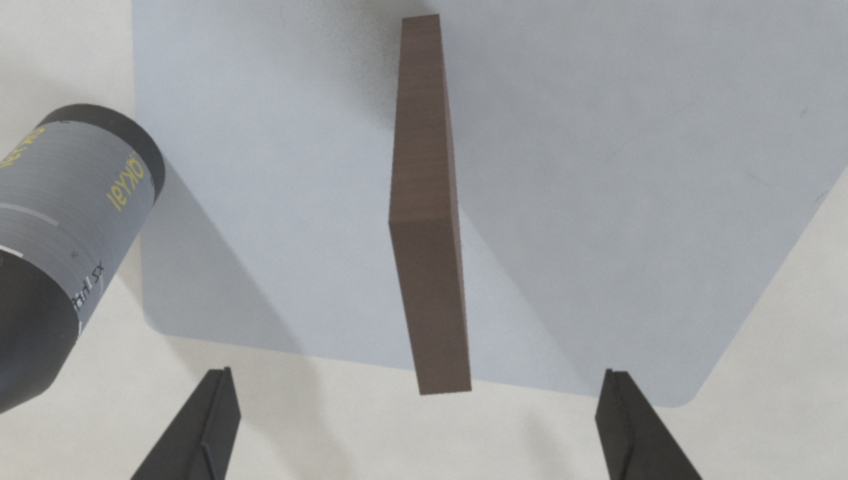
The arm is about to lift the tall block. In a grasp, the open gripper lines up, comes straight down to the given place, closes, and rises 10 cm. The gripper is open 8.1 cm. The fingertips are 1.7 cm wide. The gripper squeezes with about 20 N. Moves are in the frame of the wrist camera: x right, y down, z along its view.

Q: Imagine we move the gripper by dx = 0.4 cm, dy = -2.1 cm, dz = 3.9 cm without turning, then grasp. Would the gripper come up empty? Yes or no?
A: No
